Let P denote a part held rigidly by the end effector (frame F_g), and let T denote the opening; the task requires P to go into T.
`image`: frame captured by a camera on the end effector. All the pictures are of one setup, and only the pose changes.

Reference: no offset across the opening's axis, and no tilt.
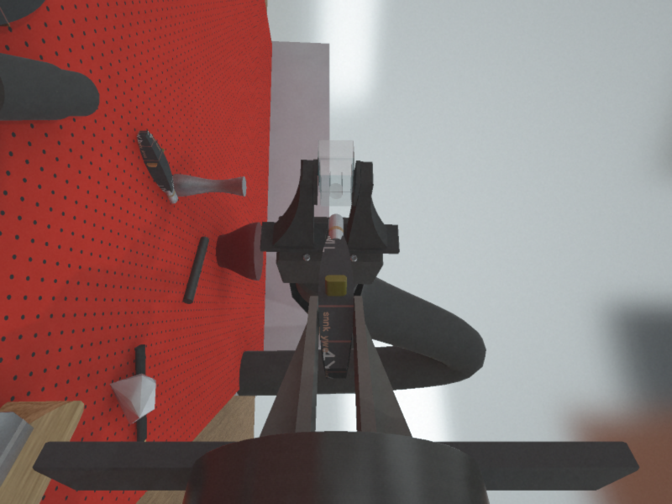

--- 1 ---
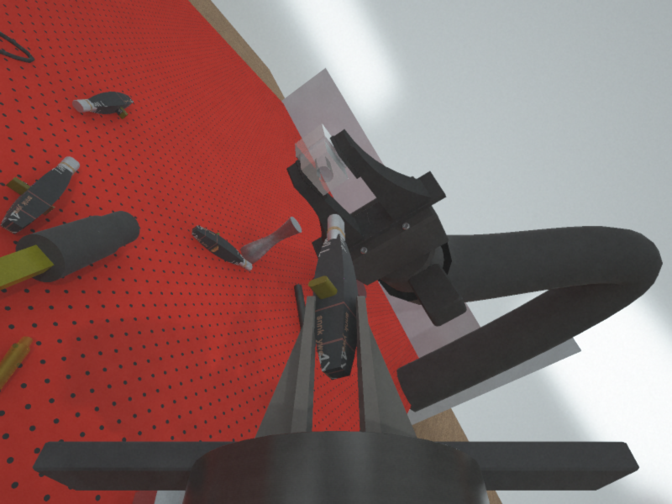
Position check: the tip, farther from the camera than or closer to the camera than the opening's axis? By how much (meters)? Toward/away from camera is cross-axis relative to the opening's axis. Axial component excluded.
Farther, 0.008 m
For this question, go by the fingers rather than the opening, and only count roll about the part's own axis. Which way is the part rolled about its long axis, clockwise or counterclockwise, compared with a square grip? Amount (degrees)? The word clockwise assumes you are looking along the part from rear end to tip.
Counterclockwise, 27°
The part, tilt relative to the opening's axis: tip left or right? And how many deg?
Right, 7°
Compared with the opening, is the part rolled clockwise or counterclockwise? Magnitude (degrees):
Clockwise, 8°
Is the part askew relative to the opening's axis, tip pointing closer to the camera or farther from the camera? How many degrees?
Closer, 4°

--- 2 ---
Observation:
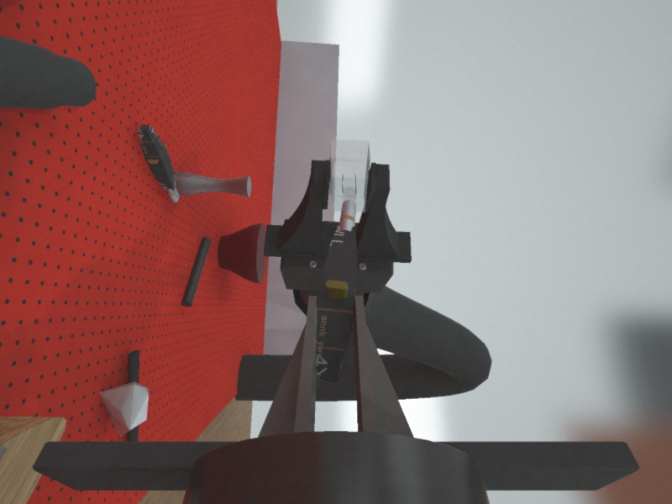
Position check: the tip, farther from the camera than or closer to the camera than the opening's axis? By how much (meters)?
Closer, 0.002 m
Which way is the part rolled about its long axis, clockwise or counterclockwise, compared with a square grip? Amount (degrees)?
Counterclockwise, 1°
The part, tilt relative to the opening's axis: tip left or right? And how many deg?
Right, 6°
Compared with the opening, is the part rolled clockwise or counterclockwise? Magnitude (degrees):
Counterclockwise, 1°
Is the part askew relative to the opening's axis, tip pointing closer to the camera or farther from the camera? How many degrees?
Closer, 11°

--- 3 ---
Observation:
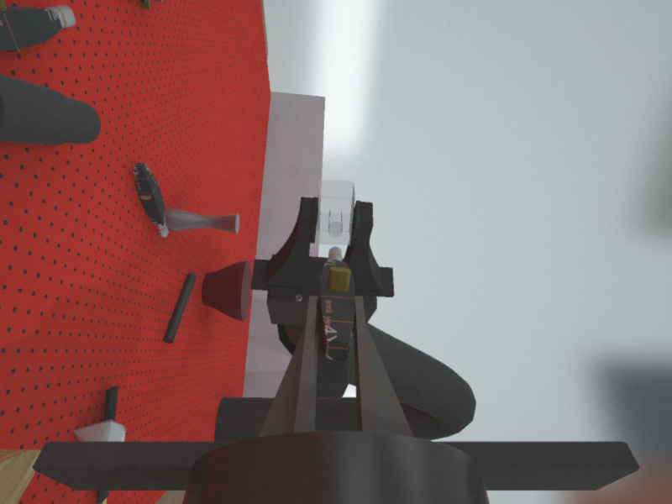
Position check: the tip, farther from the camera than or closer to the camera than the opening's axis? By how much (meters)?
Farther, 0.007 m
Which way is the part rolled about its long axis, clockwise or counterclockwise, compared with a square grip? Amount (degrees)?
Clockwise, 6°
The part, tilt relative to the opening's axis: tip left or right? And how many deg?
0°
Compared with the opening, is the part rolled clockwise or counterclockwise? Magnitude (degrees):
Clockwise, 3°
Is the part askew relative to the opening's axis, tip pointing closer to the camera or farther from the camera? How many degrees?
Farther, 15°

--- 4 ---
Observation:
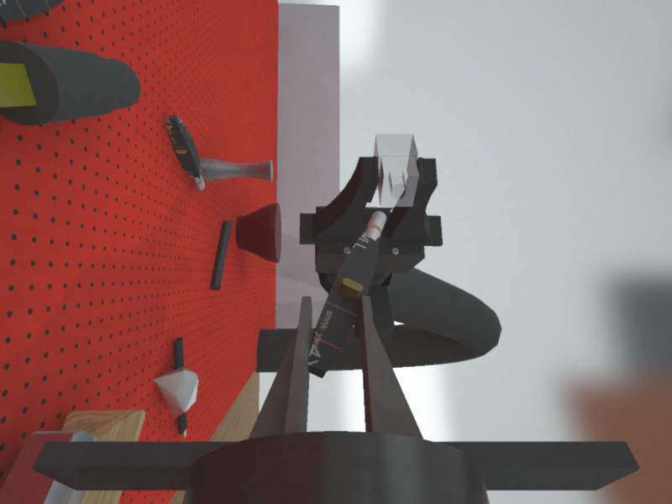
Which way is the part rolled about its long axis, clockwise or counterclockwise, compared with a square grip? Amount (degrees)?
Clockwise, 13°
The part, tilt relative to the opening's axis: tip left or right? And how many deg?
Right, 20°
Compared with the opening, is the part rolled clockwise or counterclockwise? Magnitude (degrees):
Clockwise, 13°

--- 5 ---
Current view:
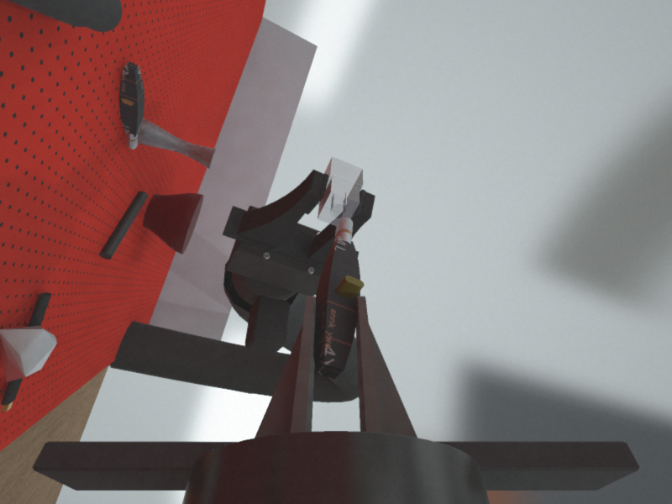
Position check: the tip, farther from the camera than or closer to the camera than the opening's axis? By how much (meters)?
Closer, 0.008 m
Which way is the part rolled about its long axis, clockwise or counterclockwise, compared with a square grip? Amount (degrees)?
Clockwise, 26°
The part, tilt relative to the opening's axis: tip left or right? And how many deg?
Right, 3°
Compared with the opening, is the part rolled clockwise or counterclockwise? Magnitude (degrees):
Clockwise, 3°
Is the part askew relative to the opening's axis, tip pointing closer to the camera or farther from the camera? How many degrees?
Farther, 1°

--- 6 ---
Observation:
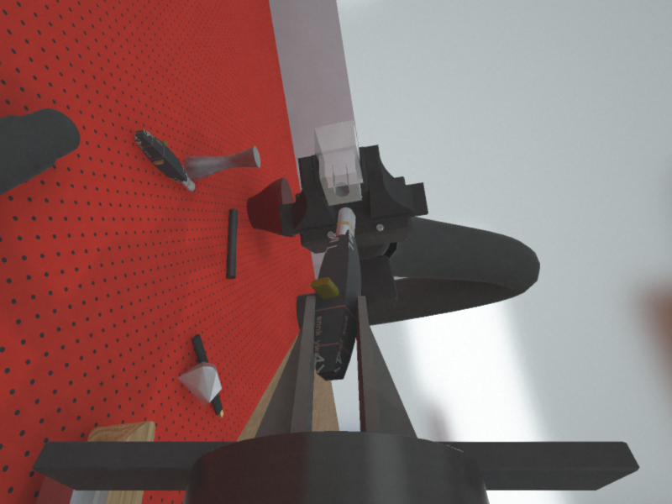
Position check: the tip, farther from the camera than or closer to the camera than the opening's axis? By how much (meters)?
Farther, 0.004 m
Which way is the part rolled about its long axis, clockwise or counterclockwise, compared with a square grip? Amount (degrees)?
Counterclockwise, 26°
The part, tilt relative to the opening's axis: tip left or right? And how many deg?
Right, 8°
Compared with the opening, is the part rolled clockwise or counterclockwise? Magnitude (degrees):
Counterclockwise, 15°
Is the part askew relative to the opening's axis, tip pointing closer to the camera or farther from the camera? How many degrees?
Farther, 9°

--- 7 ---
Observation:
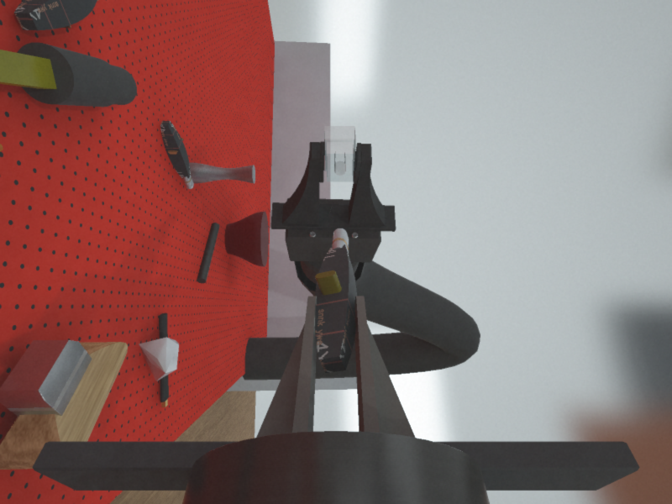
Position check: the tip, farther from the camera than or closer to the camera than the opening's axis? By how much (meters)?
0.000 m
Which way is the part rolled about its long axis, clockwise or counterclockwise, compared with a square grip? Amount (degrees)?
Counterclockwise, 16°
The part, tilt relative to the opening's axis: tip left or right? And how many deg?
Right, 2°
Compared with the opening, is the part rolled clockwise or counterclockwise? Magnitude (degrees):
Counterclockwise, 16°
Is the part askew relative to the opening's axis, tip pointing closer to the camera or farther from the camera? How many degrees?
Farther, 10°
